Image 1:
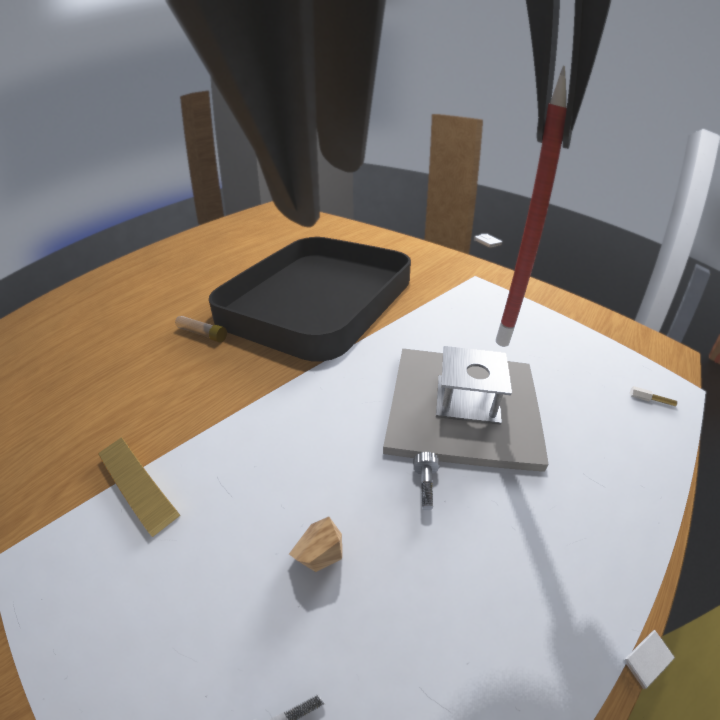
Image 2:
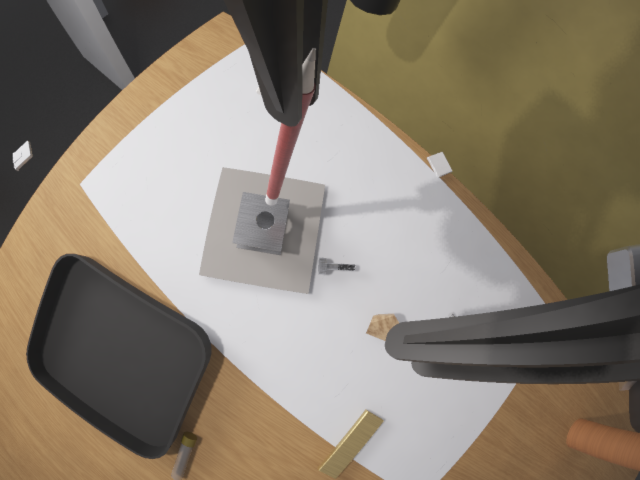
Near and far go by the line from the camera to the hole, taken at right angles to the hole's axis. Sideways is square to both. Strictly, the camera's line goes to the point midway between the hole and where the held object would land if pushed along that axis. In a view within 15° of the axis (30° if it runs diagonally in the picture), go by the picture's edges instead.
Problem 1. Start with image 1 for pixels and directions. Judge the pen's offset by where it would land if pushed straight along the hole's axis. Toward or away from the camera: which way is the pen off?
Toward the camera

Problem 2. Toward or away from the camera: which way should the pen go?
Away from the camera

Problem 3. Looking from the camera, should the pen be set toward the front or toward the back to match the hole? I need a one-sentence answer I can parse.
It should be set toward the back.

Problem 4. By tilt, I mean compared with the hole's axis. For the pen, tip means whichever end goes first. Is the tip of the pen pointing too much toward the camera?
No

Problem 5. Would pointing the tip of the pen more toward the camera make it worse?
No

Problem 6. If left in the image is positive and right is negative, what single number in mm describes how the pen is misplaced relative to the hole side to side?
-9.5 mm

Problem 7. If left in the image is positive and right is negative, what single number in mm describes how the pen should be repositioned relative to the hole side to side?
+9.5 mm

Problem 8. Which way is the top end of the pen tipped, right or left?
It's tipped right.
